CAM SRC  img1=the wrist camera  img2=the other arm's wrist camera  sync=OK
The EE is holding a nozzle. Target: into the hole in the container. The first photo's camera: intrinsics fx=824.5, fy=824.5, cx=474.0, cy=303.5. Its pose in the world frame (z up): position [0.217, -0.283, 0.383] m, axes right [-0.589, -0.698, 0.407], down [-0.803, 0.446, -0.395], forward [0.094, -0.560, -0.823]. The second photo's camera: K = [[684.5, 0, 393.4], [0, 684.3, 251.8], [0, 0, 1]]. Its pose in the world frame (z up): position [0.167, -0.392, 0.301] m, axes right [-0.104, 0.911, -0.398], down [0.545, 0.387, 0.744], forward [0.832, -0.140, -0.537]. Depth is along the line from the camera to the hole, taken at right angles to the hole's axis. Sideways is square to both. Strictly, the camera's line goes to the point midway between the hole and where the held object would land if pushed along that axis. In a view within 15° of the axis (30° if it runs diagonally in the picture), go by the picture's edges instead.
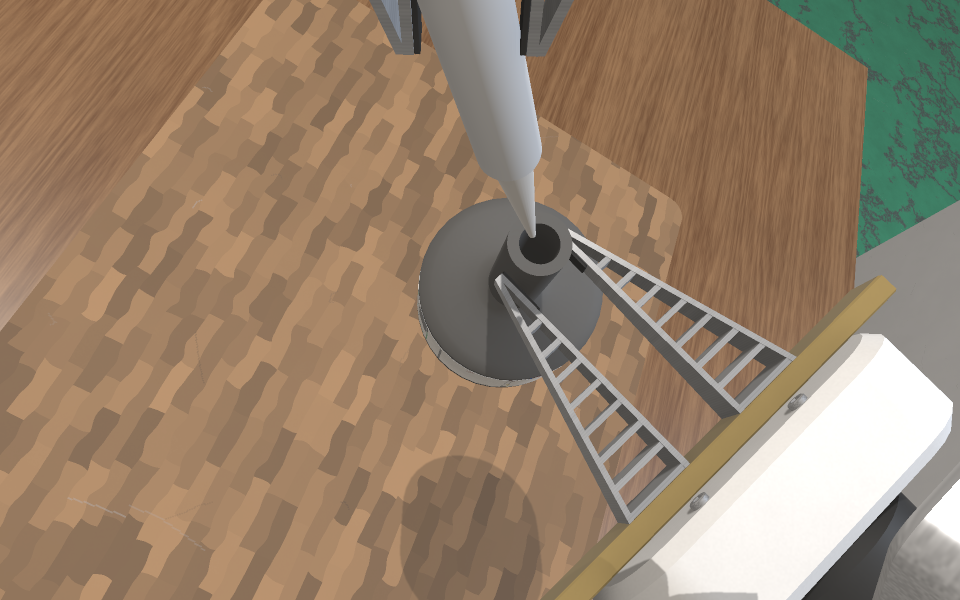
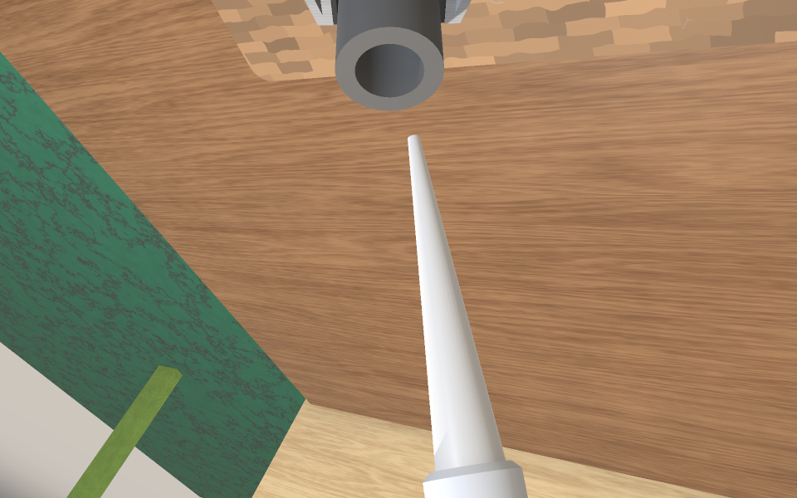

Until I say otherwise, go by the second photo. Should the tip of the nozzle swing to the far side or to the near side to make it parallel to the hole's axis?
far side

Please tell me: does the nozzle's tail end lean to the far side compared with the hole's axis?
yes

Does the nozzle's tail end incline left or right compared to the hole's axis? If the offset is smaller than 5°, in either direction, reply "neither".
right

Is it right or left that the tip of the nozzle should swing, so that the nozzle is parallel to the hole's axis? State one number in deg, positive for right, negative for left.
+7

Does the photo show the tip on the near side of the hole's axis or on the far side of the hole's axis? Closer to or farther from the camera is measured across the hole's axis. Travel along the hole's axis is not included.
far side

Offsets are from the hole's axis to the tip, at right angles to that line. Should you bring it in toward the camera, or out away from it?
In toward the camera
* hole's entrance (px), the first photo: (539, 243)
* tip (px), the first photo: (532, 234)
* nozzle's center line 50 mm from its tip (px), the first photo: (506, 143)
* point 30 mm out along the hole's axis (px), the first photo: (562, 209)
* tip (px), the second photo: (413, 138)
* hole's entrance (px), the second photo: (389, 71)
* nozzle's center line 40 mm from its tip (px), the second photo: (461, 415)
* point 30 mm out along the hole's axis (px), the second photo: (391, 233)
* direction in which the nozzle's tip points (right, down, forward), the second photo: [-0.14, -0.93, 0.35]
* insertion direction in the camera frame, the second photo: [-0.01, -0.84, 0.55]
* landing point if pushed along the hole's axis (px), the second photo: (411, 81)
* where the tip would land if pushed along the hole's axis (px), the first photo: (525, 246)
